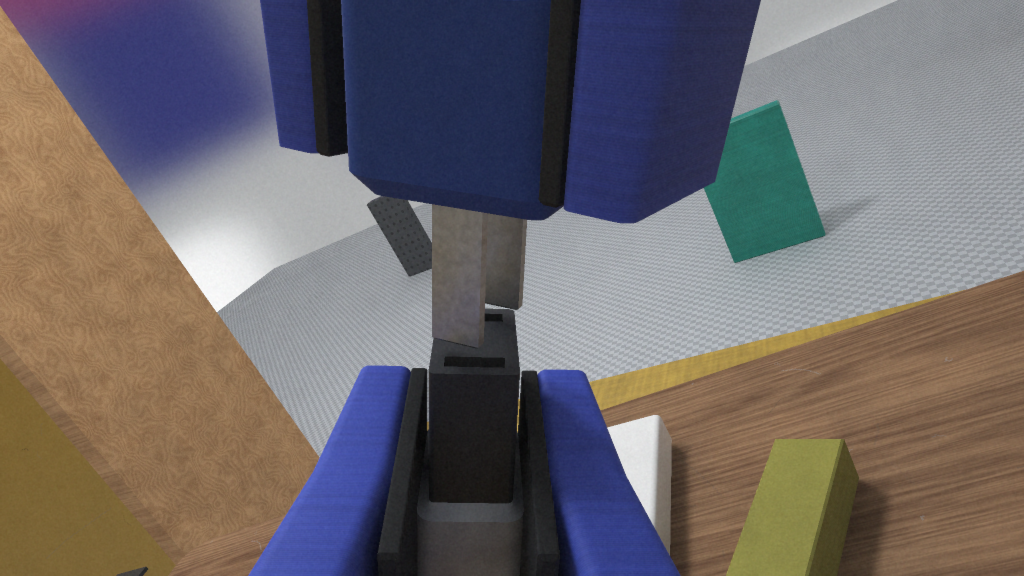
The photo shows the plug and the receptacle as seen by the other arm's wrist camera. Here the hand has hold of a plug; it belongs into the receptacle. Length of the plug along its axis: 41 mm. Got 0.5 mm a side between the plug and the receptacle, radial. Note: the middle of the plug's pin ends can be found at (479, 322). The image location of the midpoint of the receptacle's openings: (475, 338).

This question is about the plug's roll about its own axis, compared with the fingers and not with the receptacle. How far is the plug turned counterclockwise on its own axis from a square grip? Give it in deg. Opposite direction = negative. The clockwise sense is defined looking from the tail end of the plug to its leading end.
12
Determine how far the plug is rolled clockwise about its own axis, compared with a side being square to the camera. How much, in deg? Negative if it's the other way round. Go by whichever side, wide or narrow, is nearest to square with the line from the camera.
24
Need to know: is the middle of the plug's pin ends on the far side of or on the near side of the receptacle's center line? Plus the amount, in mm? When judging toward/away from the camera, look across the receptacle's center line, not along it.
2 mm to the far side
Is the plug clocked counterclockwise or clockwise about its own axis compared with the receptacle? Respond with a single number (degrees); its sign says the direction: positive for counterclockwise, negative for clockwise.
-25
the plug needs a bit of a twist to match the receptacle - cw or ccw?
ccw
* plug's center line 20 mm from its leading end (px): (484, 171)
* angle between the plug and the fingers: 0°
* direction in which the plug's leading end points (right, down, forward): [-0.05, 0.92, 0.38]
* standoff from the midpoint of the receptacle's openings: 1 mm
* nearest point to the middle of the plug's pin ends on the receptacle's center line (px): (475, 328)
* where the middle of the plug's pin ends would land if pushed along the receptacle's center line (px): (479, 332)
